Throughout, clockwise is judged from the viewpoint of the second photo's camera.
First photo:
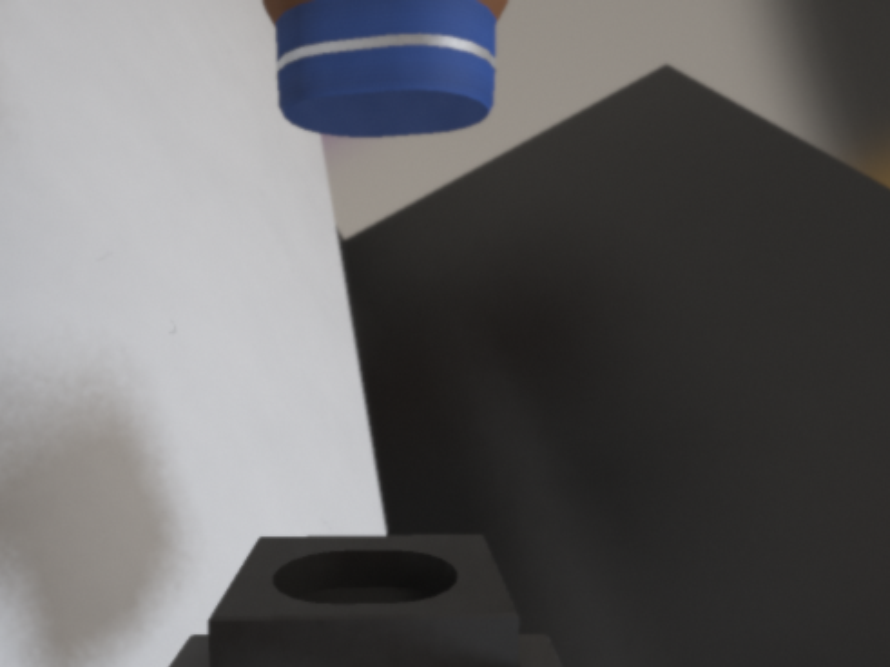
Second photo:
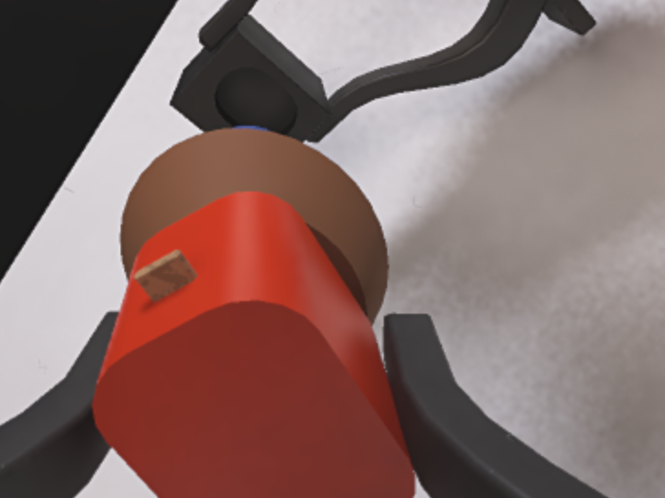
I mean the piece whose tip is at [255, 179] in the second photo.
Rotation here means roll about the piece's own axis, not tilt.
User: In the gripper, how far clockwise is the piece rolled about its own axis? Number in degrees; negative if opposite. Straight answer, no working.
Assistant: -29.5

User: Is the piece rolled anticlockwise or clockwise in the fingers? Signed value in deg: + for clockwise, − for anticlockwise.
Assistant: -29.5
